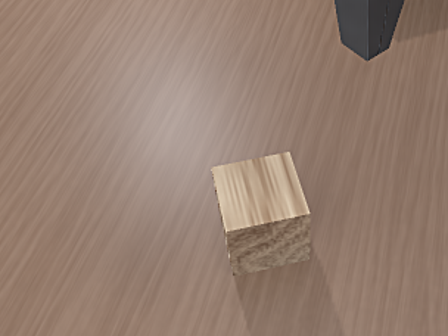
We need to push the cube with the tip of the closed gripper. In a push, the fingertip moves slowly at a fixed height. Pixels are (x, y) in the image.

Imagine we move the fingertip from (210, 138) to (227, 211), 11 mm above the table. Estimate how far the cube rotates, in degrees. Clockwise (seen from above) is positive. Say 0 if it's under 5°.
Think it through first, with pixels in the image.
In the image, it goes mostly down.
The center of mass is at (261, 214). Projected to the push's height, it's at (262, 223).
The push's line passes left of the center of mass.
Pushing down, left of the center of mass, turns it counterclockwise.
Answer: -27
